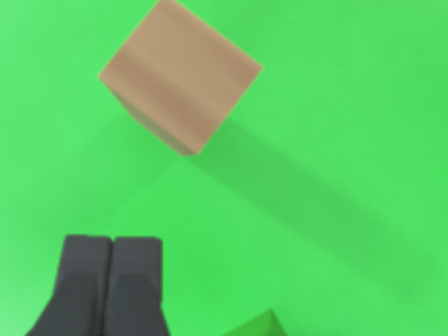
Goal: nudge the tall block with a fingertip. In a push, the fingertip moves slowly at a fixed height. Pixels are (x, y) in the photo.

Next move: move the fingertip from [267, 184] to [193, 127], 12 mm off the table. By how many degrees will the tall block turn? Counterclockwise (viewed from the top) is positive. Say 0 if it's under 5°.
0

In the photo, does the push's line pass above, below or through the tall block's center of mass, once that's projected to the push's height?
Through it

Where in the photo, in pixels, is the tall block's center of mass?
[176, 101]

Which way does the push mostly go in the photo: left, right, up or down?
left
